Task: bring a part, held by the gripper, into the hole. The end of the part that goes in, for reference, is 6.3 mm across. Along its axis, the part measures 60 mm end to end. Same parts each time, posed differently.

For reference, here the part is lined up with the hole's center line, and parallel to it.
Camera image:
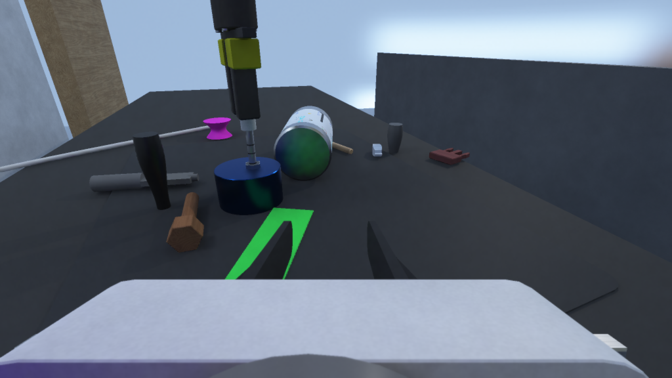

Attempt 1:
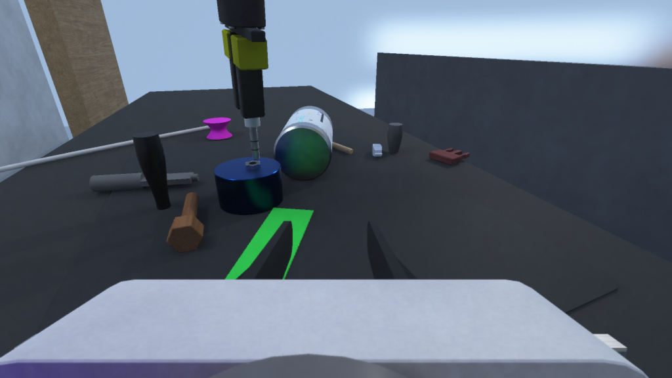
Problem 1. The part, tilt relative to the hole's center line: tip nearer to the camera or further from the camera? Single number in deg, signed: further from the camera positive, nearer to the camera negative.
3

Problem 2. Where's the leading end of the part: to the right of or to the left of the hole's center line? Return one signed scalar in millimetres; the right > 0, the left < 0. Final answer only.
3

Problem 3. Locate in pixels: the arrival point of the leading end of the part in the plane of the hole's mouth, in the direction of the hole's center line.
(256, 163)

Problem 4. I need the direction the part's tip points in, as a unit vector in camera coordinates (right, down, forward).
[-0.02, 0.89, 0.46]

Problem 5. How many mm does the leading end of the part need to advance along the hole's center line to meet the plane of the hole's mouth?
4 mm

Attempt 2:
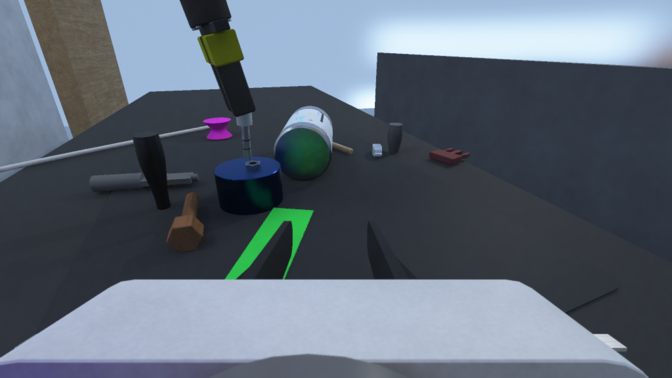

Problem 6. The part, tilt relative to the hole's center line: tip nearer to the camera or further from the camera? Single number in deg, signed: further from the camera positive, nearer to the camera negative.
2

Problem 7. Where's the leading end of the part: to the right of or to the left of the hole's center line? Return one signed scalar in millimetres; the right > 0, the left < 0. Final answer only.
-4

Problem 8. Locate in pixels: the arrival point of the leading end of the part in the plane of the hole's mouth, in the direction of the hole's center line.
(248, 164)

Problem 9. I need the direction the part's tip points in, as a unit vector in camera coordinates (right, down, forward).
[-0.03, 0.90, 0.44]

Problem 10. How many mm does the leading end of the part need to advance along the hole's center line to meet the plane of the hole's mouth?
5 mm

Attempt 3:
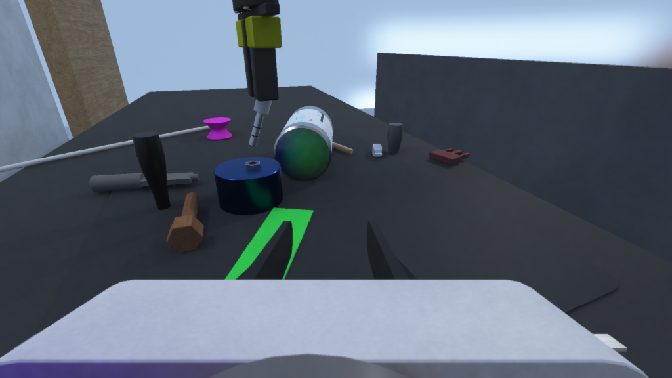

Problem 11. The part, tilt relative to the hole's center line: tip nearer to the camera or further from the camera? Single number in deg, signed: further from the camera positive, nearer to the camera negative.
-2

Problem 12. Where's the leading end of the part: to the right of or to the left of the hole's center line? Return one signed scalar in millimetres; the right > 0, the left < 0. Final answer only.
1

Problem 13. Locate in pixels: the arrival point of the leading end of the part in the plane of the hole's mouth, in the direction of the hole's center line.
(254, 163)

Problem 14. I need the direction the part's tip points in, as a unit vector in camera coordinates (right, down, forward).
[-0.32, 0.90, 0.28]

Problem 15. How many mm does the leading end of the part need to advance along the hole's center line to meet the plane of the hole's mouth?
16 mm

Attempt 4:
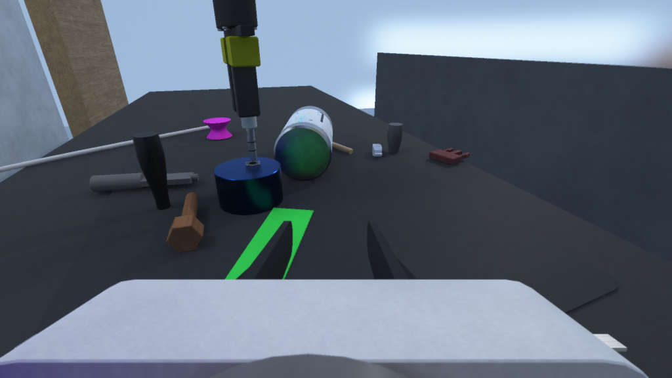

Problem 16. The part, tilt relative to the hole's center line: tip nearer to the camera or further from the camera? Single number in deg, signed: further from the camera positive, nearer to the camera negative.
0

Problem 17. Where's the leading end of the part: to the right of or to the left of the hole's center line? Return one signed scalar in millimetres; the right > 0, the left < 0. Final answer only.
1

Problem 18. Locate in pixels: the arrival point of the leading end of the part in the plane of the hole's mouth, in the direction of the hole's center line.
(253, 161)

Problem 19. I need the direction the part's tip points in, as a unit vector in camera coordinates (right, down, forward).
[0.00, 0.91, 0.42]

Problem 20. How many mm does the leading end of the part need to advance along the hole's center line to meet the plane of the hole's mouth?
1 mm

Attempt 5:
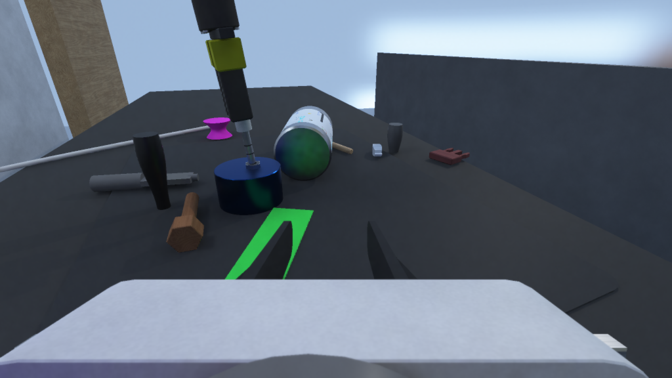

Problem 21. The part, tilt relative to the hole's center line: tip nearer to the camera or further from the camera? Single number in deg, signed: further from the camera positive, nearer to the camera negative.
1

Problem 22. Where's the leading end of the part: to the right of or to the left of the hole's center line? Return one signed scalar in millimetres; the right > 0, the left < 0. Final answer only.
0

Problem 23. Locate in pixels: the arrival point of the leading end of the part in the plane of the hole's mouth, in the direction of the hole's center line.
(252, 164)

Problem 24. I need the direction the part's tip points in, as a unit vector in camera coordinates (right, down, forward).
[0.09, 0.88, 0.46]

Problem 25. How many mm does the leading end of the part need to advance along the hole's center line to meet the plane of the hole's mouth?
1 mm

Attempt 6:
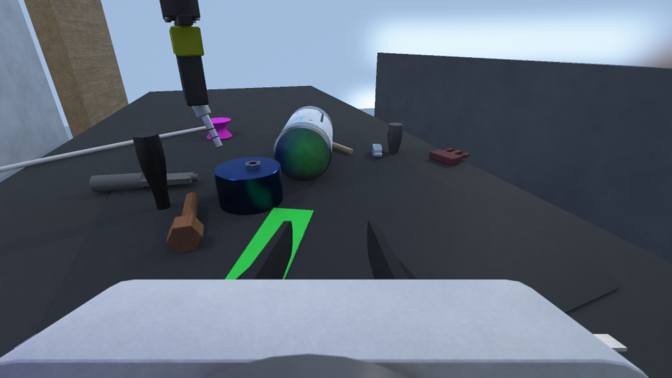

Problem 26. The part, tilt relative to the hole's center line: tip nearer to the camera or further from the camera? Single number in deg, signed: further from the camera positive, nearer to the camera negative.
-15

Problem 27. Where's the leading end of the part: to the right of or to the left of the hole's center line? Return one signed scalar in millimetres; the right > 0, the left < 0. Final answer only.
-26

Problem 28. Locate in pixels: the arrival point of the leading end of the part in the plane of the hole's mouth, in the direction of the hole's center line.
(221, 159)

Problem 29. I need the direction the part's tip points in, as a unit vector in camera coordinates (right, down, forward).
[0.35, 0.90, 0.26]

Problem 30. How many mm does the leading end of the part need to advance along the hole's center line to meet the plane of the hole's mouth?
11 mm

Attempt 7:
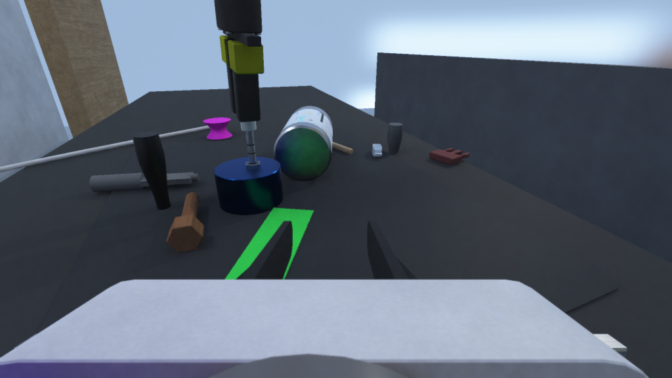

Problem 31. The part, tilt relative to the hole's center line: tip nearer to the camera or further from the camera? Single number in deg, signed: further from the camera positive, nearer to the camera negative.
0

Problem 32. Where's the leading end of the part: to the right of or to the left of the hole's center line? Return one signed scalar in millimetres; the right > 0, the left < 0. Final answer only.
0

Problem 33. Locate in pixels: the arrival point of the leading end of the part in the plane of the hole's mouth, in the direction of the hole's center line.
(252, 163)

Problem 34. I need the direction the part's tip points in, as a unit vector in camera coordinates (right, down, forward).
[0.00, 0.91, 0.42]

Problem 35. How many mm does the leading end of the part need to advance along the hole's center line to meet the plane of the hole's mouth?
0 mm
